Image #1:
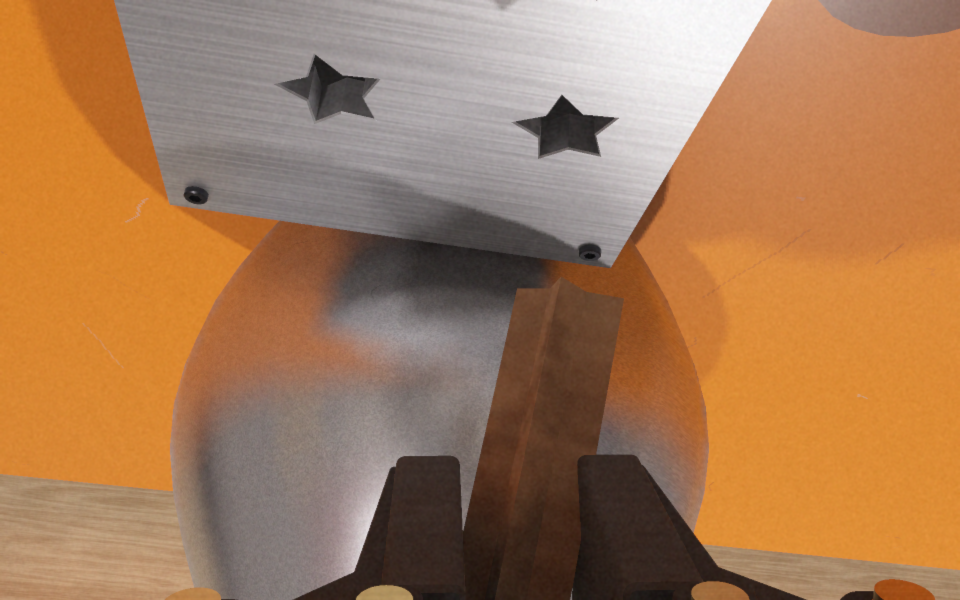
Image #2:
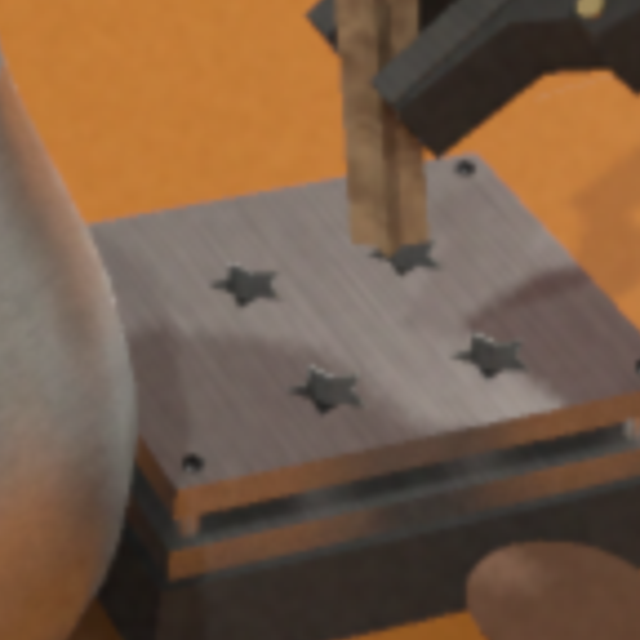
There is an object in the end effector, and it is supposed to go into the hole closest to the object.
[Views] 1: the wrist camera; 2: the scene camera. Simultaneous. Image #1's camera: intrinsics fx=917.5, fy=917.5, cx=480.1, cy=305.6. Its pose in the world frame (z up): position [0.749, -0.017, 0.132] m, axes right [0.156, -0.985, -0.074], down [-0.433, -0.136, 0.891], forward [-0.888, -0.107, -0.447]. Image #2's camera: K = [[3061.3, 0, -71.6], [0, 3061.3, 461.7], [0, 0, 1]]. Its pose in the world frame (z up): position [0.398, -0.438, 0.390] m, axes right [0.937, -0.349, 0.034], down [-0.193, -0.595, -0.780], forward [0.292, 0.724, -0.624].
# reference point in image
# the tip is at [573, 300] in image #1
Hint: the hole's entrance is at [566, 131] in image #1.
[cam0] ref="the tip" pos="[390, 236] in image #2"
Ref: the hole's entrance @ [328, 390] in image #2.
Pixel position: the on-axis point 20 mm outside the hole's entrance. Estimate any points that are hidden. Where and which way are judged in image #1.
[561, 243]

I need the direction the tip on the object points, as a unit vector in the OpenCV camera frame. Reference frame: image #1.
[0.22, -0.92, 0.34]

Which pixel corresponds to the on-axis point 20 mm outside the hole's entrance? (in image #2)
[341, 303]

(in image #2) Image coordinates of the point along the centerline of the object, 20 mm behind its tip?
[384, 139]

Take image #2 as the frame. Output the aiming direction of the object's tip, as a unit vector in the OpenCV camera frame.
[0.13, 0.82, 0.56]

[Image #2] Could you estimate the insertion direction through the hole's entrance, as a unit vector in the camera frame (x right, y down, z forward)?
[-0.03, 0.78, 0.62]

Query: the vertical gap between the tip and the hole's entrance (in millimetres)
33.1

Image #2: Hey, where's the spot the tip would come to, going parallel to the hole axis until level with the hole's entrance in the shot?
[367, 382]

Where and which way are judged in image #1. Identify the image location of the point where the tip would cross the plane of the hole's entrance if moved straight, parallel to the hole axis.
[579, 96]

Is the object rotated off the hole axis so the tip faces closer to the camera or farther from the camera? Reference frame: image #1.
closer

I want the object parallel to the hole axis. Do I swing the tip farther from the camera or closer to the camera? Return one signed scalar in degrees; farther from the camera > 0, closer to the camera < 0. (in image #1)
6

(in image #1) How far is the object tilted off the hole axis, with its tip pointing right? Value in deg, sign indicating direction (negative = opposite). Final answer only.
9

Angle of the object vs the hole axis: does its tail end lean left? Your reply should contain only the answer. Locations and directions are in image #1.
yes

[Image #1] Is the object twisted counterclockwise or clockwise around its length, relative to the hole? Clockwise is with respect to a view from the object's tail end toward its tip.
counterclockwise

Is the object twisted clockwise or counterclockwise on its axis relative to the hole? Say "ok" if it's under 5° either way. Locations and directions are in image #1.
counterclockwise

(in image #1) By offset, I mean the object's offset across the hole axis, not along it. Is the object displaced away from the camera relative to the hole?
No

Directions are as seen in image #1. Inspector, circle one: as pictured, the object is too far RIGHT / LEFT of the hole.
Right

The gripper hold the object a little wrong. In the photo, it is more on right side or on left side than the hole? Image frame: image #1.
Right side

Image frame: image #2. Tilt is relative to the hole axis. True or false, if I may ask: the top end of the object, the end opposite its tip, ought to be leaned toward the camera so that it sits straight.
True

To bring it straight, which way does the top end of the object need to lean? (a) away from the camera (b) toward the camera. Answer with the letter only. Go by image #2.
b
